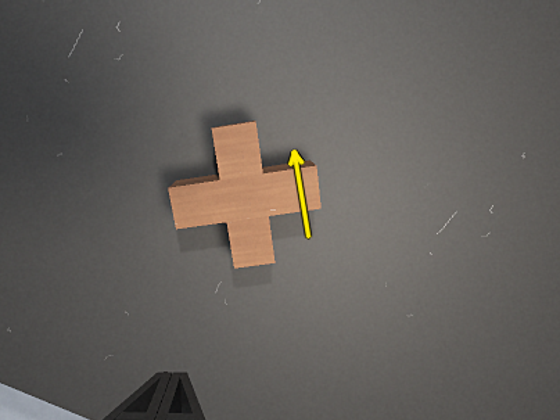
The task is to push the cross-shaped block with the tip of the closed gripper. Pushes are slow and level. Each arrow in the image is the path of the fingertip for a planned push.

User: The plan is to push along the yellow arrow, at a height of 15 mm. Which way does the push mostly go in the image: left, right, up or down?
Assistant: up

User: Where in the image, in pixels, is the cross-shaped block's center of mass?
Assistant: (244, 193)

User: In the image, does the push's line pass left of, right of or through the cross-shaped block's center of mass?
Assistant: Right of it

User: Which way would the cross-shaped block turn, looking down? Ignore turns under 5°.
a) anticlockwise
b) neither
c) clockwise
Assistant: a
